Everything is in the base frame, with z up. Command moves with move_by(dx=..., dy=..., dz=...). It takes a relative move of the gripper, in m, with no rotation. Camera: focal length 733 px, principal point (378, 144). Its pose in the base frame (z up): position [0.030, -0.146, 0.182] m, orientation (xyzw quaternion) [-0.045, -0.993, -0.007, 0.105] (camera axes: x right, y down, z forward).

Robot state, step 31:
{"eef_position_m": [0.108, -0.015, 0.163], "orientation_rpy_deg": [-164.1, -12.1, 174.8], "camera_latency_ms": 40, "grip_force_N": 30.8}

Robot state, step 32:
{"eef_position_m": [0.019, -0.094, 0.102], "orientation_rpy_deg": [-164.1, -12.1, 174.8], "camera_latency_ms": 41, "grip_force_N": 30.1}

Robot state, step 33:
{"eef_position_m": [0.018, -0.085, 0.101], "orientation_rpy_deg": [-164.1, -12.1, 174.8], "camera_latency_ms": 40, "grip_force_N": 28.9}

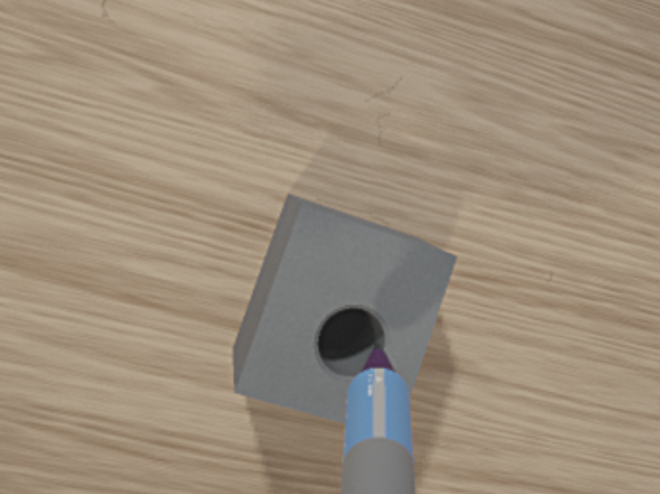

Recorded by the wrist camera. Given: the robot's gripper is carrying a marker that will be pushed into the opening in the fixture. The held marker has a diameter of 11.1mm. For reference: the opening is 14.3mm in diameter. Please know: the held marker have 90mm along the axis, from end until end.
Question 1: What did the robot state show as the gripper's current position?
[0.018, -0.085, 0.101]
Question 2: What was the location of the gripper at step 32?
[0.019, -0.094, 0.102]
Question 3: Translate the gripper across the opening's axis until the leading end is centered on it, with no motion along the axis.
move_by(dx=0.004, dy=0.001, dz=0.000)
